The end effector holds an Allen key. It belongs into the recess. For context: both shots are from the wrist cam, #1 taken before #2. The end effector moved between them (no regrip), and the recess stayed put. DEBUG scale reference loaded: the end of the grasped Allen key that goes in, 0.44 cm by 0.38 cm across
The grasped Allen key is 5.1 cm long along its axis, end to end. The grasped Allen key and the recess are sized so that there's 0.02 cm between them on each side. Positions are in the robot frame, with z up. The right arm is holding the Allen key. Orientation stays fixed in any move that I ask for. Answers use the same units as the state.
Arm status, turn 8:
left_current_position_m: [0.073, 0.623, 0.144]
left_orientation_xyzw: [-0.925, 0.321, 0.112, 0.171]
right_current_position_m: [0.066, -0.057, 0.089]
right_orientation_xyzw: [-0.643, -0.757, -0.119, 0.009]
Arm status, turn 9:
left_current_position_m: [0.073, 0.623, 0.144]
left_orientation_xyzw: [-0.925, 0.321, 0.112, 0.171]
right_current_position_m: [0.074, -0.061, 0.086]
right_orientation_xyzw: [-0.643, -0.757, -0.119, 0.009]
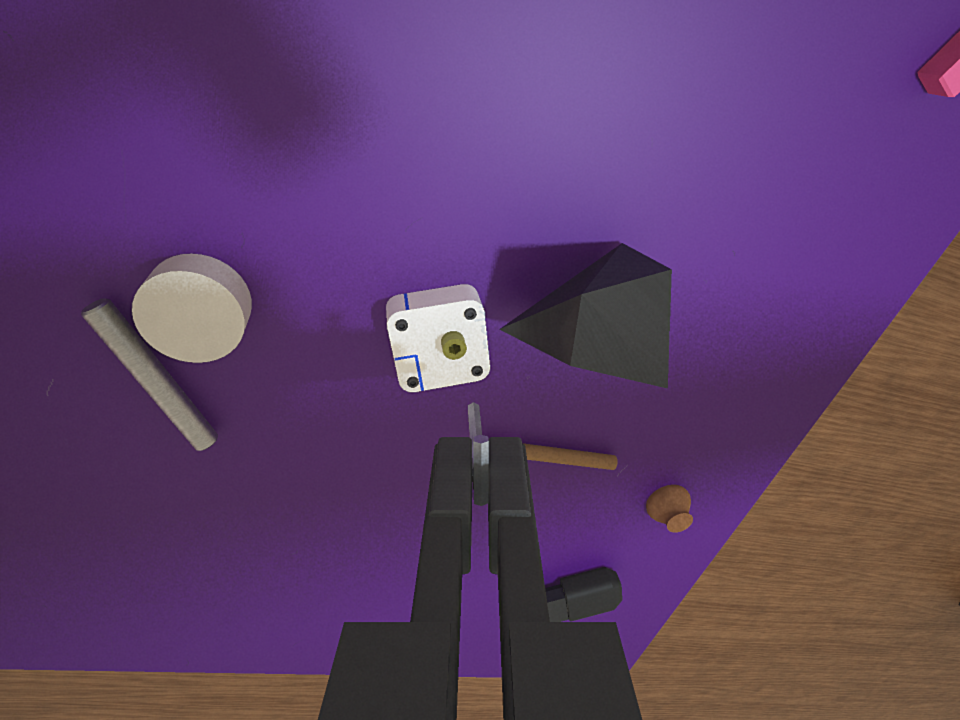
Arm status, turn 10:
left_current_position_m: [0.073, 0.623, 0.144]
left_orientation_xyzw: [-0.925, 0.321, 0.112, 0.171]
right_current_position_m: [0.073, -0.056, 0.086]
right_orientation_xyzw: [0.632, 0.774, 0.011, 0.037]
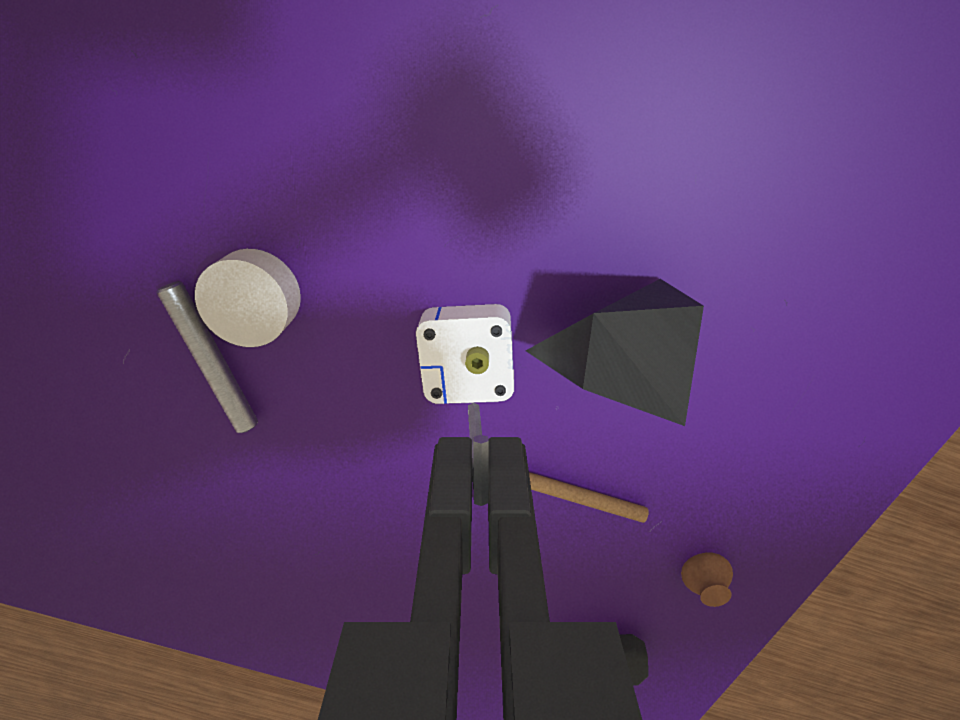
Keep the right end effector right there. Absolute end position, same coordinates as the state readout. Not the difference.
[0.073, -0.056, 0.086]
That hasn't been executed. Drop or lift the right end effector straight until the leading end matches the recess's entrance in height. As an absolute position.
[0.073, -0.056, 0.056]
